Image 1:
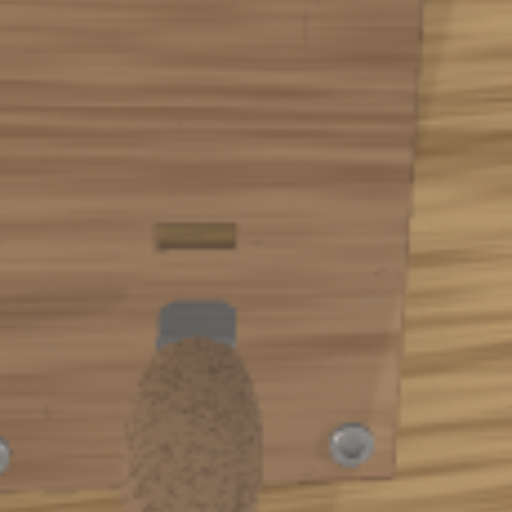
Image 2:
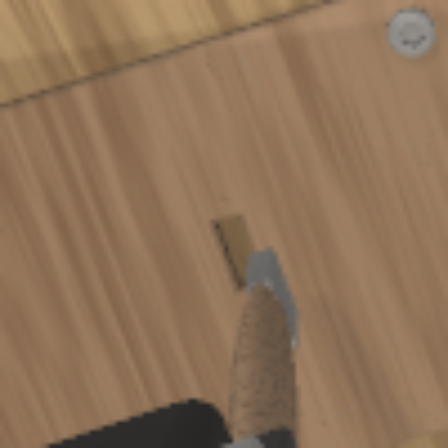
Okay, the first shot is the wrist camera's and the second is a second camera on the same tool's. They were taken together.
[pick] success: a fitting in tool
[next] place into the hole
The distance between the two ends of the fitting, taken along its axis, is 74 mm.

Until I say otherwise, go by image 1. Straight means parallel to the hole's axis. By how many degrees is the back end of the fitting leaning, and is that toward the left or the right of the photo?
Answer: 3°, toward the left.
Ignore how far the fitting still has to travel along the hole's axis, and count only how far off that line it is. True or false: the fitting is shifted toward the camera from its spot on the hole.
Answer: False
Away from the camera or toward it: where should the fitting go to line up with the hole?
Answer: Toward it
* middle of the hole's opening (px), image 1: (196, 238)
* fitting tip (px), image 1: (198, 308)
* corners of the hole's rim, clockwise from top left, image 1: (158, 226), (235, 225), (235, 251), (158, 252)
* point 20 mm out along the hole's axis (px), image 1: (203, 320)
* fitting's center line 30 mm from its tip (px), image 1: (191, 458)
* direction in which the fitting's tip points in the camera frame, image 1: [-0.10, -0.29, 0.95]
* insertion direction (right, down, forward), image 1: [-0.16, -0.29, 0.94]
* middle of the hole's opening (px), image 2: (239, 253)
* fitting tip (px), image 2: (274, 271)
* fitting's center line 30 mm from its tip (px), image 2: (264, 426)
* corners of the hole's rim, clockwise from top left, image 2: (213, 224), (239, 215), (265, 282), (238, 291)
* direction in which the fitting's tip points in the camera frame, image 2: [-0.10, -0.29, 0.95]
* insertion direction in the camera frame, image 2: [-0.09, -0.24, 0.97]
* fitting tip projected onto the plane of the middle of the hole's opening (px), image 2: (277, 241)
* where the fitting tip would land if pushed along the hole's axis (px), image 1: (196, 275)
